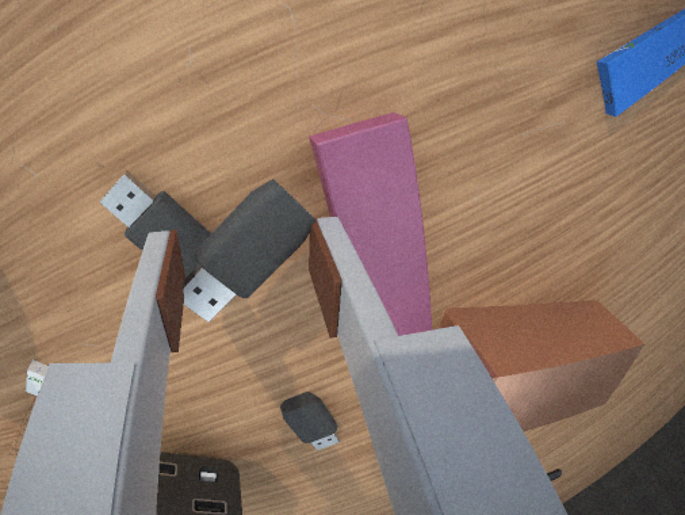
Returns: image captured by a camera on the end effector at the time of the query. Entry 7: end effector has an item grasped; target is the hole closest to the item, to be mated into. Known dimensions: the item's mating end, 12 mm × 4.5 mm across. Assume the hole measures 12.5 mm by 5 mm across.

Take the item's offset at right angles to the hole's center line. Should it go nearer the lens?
No
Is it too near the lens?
Yes
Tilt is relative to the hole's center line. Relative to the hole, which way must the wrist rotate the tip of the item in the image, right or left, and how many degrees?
Right, 28.7 degrees
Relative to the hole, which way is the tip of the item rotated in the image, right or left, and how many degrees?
Left, 28.7 degrees
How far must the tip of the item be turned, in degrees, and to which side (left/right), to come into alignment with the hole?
28.7 degrees, right
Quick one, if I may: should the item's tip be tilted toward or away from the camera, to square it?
Away
